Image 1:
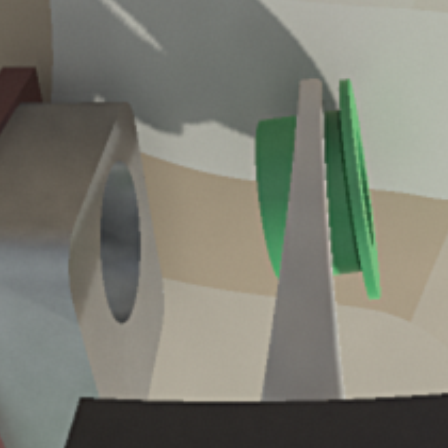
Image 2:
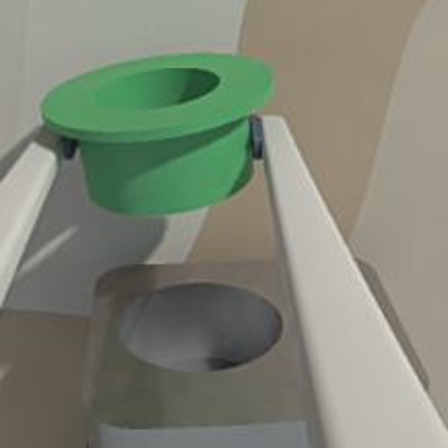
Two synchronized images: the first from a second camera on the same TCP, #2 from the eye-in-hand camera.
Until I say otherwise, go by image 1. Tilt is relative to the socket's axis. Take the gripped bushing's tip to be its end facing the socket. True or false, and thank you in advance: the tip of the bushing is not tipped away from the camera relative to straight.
False

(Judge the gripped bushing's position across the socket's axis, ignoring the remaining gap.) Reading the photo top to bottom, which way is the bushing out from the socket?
Toward the top

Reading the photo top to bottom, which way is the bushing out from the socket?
Toward the top

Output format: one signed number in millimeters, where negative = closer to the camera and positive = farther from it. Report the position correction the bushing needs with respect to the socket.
-2.8

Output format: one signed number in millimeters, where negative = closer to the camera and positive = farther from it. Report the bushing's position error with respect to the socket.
2.8

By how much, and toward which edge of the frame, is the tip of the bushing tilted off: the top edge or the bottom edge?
5.2° toward the bottom edge
